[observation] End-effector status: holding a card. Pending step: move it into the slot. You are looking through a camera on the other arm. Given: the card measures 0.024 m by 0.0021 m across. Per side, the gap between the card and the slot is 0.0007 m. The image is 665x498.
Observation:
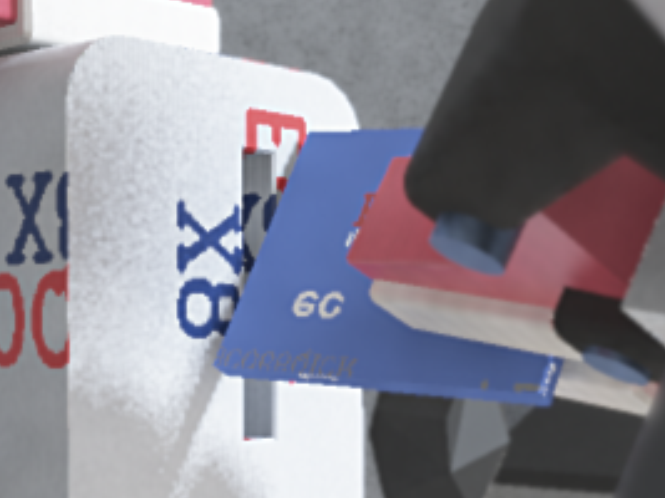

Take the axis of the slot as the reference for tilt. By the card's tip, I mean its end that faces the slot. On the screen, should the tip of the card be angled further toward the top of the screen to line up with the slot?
No
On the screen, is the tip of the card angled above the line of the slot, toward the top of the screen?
Yes
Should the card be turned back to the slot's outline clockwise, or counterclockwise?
counterclockwise
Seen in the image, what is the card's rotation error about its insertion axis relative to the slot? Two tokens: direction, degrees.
clockwise 29
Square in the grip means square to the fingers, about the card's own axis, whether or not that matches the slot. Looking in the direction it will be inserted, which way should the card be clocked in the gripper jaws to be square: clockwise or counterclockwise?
Counterclockwise
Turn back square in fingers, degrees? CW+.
-3°
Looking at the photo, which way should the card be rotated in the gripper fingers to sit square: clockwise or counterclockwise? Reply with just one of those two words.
counterclockwise
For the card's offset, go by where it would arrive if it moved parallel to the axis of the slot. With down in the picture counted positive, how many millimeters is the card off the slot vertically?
-4.1 mm
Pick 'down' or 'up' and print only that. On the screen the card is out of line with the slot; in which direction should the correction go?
down
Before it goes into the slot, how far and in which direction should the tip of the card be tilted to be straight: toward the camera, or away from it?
5° away from the camera
